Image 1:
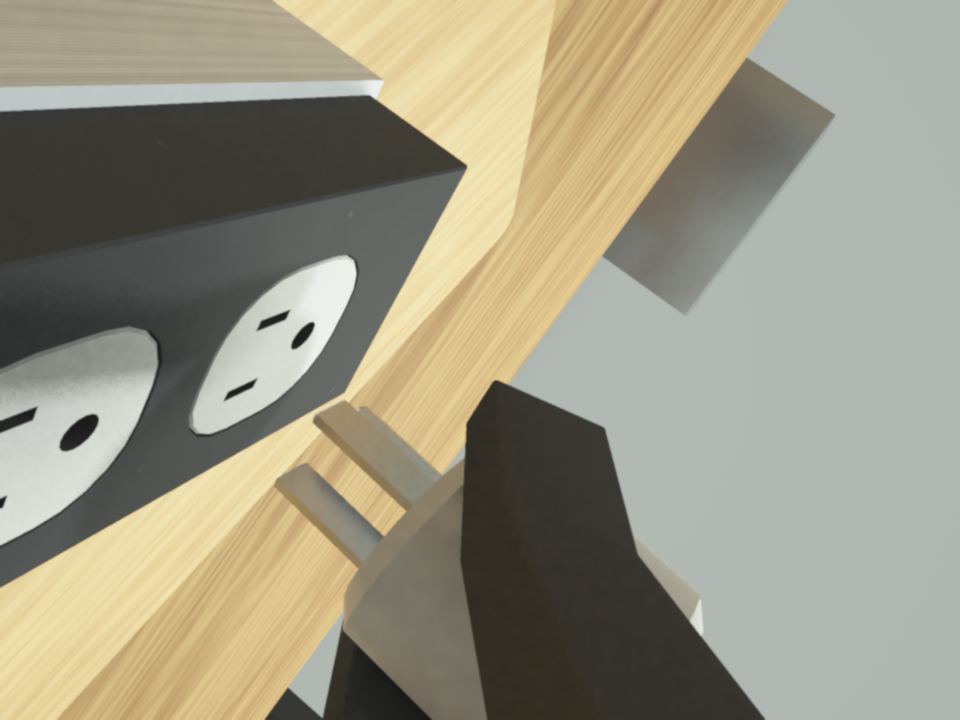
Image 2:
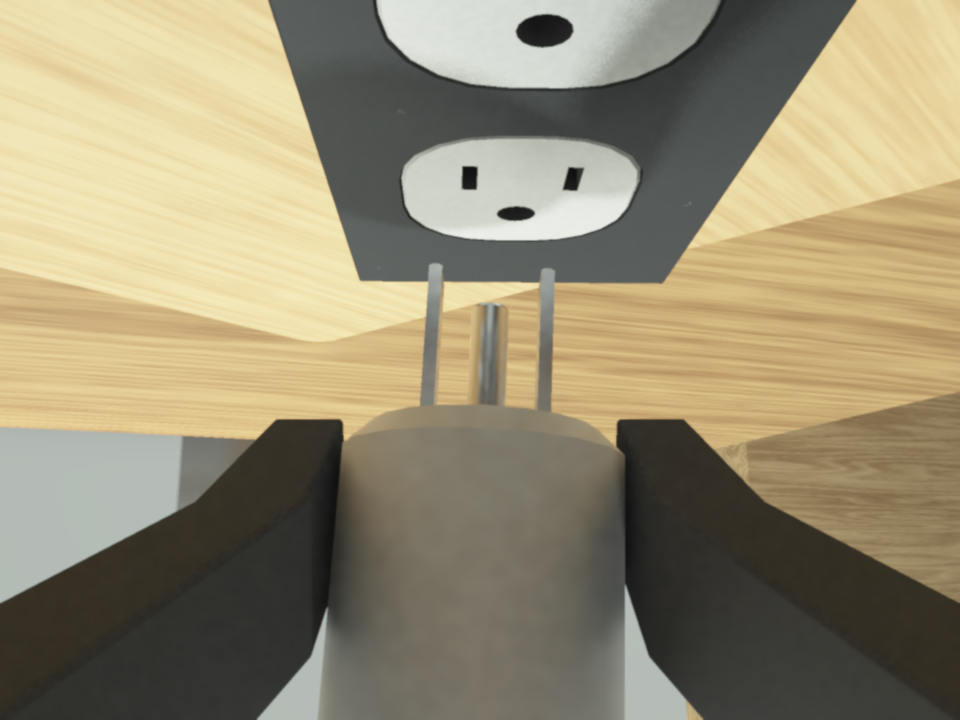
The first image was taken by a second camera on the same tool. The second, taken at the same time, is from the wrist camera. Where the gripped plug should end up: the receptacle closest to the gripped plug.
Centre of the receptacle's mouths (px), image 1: (279, 346)
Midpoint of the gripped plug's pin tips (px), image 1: (330, 429)
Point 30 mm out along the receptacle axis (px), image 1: (441, 476)
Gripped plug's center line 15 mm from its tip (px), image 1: (407, 502)
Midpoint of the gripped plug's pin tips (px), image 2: (491, 290)
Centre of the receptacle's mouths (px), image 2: (518, 195)
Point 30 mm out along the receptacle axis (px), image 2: (521, 427)
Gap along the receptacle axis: 13.6 mm
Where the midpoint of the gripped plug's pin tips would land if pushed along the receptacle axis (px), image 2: (490, 186)
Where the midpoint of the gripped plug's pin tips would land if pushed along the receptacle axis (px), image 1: (258, 370)
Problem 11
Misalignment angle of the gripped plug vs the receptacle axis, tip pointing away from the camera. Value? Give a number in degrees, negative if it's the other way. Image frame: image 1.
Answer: 1
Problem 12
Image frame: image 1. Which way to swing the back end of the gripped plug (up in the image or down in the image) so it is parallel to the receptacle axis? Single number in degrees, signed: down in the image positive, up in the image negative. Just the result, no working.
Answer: -4
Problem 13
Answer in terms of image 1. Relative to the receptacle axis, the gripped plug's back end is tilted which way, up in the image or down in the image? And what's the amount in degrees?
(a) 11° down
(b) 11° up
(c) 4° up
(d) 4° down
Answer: d
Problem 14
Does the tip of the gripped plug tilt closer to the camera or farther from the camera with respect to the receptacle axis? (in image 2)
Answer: Farther
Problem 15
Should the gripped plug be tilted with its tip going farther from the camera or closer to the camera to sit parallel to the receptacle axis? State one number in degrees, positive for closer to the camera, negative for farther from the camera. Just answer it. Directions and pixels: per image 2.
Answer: 3
